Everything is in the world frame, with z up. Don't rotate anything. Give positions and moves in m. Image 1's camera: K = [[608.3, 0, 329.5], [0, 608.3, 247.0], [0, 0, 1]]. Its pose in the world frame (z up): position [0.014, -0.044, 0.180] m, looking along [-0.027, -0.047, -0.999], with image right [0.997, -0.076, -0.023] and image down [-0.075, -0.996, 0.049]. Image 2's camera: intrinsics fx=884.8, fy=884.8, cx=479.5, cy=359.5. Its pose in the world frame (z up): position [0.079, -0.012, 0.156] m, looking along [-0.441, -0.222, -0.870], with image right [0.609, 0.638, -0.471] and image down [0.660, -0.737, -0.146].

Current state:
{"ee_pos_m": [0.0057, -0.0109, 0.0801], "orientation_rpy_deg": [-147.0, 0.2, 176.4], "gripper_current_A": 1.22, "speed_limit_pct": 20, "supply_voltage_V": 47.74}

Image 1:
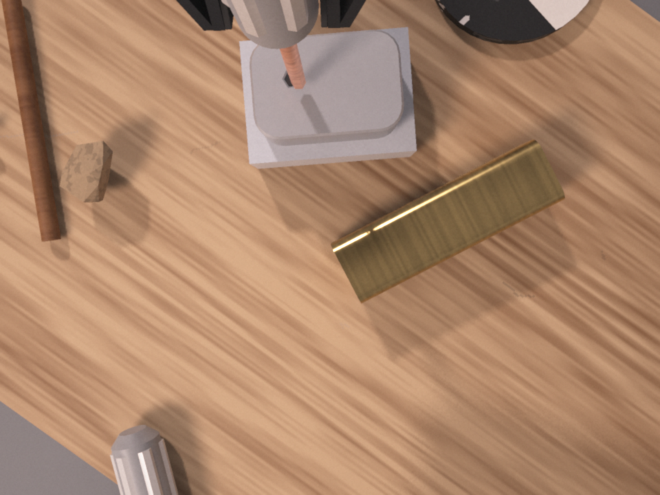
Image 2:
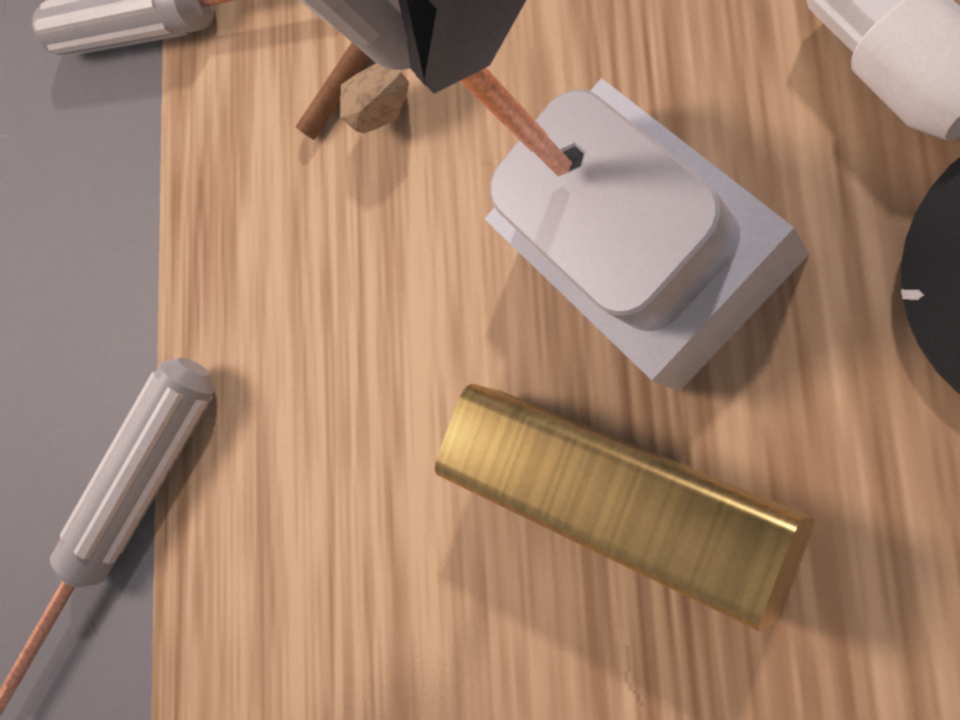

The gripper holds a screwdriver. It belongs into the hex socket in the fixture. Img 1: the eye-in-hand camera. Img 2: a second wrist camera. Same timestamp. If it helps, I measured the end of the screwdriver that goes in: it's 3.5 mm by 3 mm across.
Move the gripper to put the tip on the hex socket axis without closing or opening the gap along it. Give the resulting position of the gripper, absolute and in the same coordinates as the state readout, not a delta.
[0.0041, -0.0090, 0.0801]
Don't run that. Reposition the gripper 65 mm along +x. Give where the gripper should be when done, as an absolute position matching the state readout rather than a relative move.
[0.0707, -0.0109, 0.0801]
